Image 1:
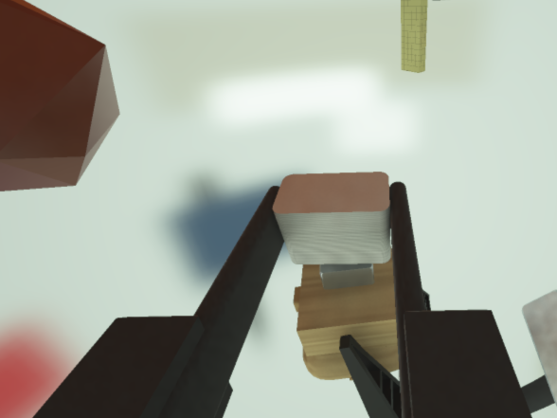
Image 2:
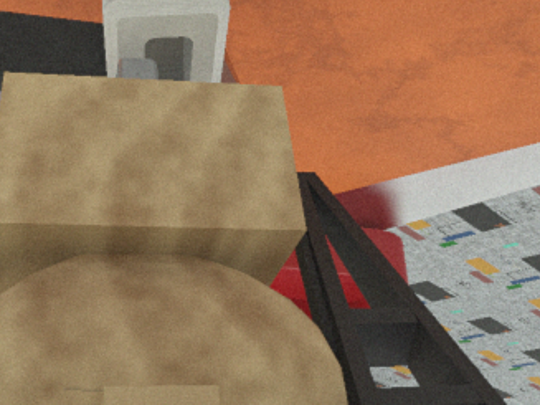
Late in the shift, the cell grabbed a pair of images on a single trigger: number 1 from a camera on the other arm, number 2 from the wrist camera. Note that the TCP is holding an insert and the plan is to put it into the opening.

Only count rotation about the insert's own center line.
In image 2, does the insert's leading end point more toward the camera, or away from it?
Away

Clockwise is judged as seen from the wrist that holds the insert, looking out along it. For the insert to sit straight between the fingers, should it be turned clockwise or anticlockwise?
Anticlockwise

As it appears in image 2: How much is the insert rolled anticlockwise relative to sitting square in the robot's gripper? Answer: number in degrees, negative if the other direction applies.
-6.7
